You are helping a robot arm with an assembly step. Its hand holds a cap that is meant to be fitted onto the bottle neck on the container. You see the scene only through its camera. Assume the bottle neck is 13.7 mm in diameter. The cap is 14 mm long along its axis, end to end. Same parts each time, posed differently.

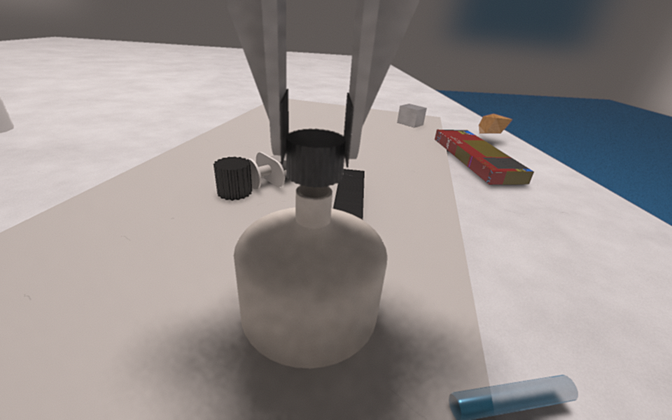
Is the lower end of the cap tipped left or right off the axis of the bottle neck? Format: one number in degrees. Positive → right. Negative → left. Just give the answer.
0
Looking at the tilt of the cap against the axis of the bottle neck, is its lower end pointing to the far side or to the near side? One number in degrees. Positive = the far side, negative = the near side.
0
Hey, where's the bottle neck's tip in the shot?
[314, 190]
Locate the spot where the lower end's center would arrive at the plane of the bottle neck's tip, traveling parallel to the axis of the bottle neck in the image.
[314, 190]

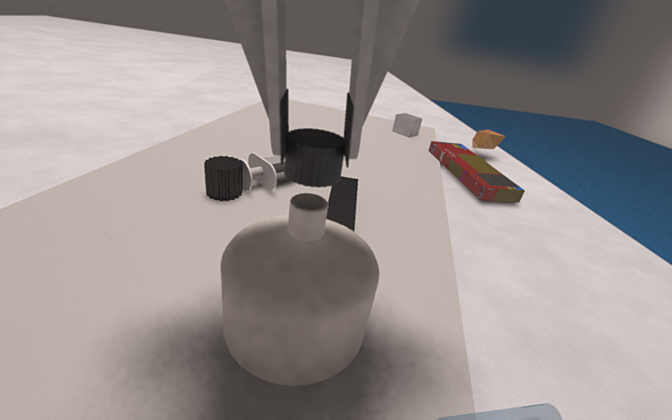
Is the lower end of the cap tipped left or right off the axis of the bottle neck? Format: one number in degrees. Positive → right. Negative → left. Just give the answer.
0
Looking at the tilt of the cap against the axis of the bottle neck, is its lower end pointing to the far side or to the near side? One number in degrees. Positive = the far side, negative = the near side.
0
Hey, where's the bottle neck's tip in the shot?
[309, 201]
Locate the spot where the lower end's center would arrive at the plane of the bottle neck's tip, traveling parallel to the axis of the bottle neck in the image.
[310, 194]

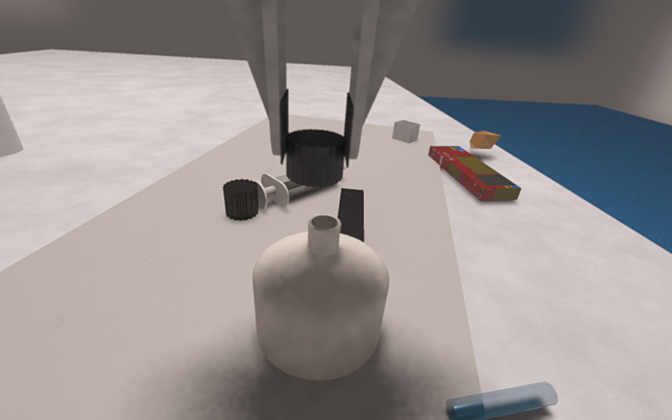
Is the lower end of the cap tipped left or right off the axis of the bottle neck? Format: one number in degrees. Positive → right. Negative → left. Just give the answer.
0
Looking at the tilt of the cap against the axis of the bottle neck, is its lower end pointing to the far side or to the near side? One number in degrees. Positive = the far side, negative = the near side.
0
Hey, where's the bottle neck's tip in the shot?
[324, 222]
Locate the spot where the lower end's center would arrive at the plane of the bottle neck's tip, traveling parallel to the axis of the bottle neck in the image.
[312, 232]

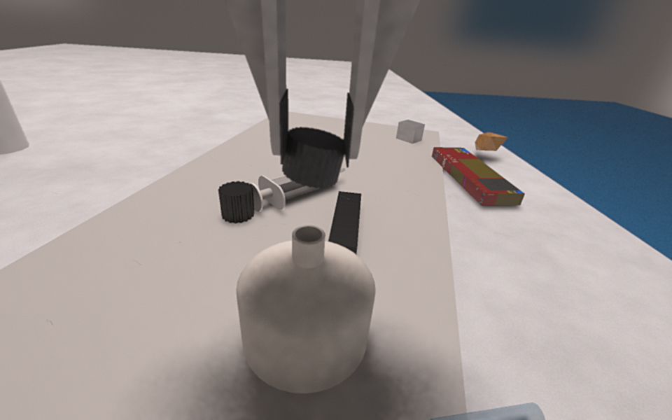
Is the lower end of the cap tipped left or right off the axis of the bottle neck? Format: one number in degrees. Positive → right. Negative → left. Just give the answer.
-10
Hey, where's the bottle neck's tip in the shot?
[308, 233]
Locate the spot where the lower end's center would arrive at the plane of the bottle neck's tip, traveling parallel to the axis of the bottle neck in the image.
[308, 238]

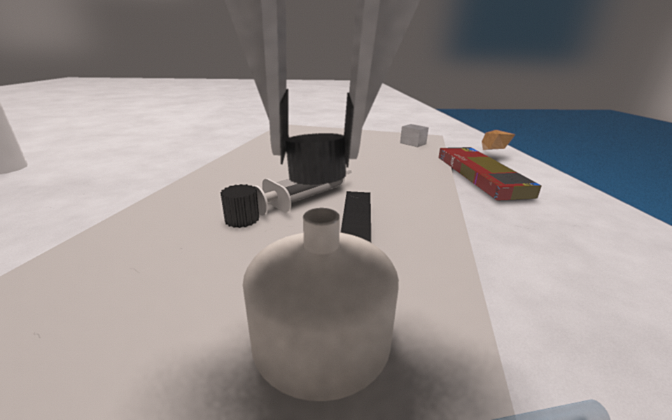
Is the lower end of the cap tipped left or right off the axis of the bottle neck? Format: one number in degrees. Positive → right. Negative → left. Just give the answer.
4
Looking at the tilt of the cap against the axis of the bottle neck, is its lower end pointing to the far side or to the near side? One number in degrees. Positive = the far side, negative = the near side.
-6
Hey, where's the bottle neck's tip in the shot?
[321, 215]
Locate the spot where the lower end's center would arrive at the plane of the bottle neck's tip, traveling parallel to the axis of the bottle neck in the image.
[317, 212]

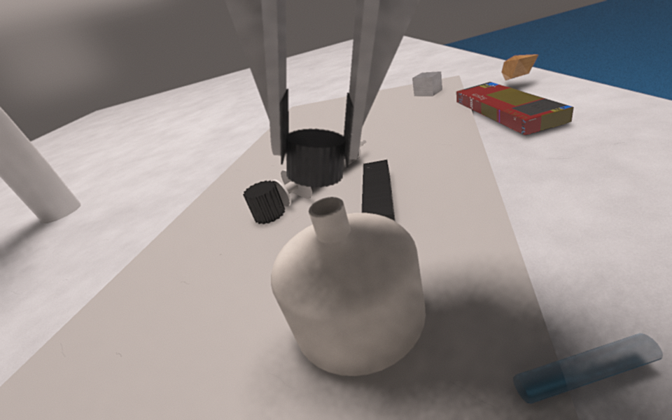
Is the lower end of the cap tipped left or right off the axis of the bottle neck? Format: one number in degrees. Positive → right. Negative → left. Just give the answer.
-17
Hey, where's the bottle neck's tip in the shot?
[325, 206]
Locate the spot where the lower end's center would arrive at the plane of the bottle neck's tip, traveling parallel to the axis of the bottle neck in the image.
[324, 204]

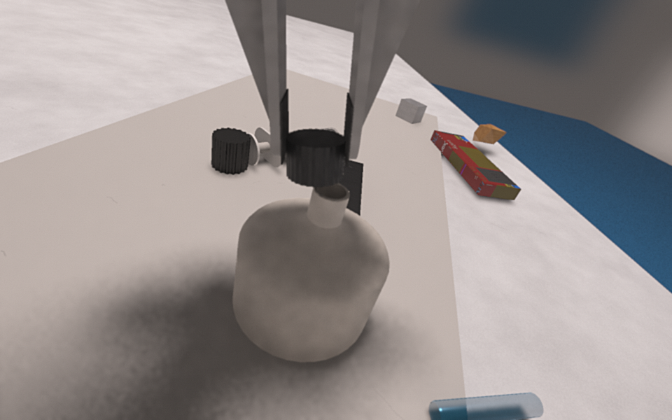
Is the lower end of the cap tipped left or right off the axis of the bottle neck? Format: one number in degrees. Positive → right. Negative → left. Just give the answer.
10
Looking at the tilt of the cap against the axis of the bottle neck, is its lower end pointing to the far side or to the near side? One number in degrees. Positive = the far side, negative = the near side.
-3
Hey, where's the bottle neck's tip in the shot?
[331, 190]
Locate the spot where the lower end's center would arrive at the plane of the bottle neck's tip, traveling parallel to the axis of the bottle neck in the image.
[312, 182]

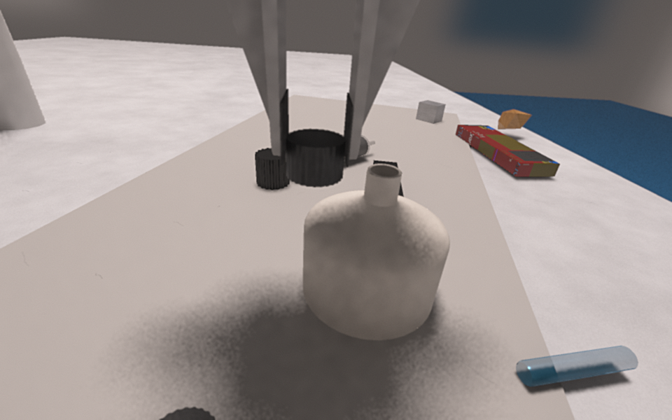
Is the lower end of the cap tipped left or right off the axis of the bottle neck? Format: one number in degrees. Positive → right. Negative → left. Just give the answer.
0
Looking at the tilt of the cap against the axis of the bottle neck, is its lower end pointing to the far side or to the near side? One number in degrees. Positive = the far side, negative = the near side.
0
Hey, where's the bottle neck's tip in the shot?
[384, 170]
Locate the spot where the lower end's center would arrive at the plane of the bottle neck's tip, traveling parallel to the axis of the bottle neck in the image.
[314, 176]
